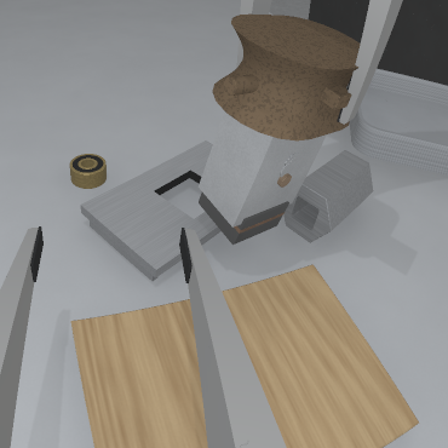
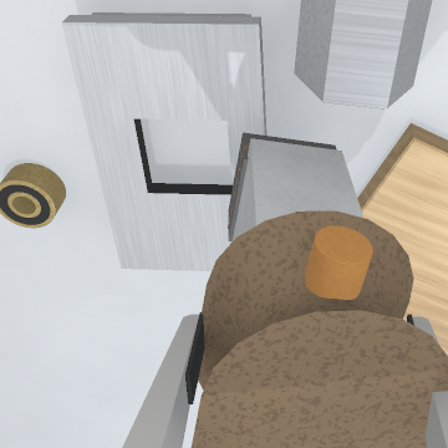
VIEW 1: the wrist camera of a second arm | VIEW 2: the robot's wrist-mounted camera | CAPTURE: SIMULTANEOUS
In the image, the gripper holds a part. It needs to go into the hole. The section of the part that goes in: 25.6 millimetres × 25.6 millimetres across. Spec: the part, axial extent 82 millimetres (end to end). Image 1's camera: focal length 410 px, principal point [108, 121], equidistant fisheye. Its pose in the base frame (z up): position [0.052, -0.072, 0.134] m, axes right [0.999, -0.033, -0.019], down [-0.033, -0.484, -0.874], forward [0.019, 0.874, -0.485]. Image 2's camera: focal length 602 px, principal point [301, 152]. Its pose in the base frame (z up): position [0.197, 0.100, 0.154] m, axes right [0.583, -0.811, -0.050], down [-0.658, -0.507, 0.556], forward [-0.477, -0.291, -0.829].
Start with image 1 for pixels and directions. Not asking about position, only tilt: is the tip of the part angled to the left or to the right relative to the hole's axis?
Left

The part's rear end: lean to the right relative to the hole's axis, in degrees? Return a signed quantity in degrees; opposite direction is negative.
9.4

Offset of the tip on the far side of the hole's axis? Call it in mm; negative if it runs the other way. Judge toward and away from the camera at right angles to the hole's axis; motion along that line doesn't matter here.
-17

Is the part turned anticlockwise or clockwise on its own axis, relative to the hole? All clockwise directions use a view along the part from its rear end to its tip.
Clockwise

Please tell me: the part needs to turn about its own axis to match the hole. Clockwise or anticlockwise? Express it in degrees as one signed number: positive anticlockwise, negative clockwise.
12.6

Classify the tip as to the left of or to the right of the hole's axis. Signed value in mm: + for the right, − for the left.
22

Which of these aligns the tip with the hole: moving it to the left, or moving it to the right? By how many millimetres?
Left, 22 mm

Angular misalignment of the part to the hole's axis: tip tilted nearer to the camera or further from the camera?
Further

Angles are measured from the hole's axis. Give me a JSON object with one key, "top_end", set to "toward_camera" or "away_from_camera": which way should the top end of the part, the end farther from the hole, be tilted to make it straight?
{"top_end": "away_from_camera"}

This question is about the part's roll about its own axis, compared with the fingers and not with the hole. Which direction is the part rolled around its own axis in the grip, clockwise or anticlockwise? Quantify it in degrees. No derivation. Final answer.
Clockwise, 11.9°
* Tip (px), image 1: [237, 216]
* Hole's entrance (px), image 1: [192, 192]
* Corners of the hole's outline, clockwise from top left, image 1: [153, 191], [190, 170], [230, 194], [193, 219]
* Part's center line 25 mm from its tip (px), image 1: [257, 172]
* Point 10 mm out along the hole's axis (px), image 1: [194, 175]
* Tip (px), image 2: [280, 176]
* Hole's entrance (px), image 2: [185, 158]
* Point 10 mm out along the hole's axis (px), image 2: [177, 178]
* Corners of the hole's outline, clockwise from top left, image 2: [133, 118], [226, 120], [233, 195], [147, 193]
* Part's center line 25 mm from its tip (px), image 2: [287, 230]
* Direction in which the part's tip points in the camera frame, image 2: [-0.10, -0.50, 0.86]
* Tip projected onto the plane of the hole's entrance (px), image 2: [281, 166]
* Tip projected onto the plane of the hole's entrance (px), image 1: [235, 224]
